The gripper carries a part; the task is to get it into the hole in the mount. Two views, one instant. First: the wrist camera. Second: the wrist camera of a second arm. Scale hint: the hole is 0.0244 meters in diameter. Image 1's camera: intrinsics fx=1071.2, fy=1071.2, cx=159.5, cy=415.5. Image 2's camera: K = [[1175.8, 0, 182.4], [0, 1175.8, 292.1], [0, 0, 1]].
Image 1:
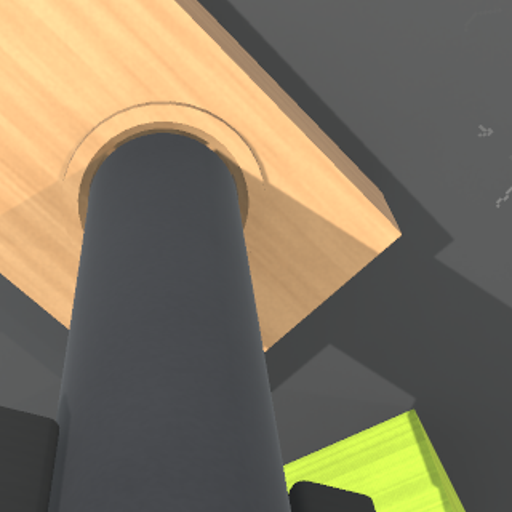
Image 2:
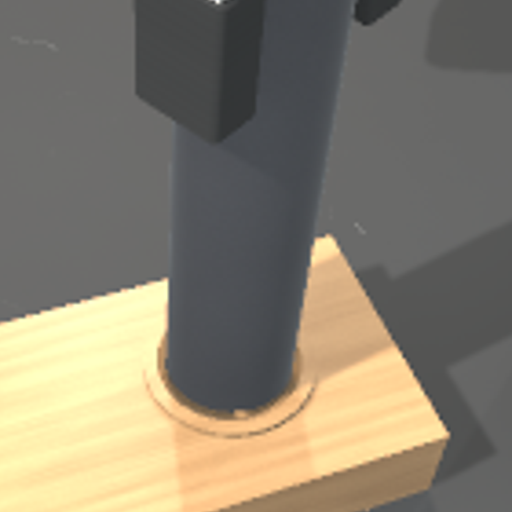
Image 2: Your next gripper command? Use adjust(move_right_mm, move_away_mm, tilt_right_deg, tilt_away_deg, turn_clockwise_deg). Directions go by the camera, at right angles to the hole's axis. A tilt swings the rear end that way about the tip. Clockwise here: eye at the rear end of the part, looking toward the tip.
adjust(0.0, 0.0, 0, 0, 0)
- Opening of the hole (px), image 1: (163, 206)
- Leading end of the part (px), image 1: (163, 206)
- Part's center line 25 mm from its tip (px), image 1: (163, 272)
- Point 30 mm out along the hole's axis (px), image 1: (163, 286)
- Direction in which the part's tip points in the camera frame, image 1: [0.00, -0.54, 0.84]
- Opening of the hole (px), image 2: (229, 359)
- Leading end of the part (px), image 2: (229, 358)
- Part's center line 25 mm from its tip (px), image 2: (237, 274)
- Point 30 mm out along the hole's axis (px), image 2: (239, 256)
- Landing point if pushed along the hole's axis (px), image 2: (229, 359)
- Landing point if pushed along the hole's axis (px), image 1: (163, 205)
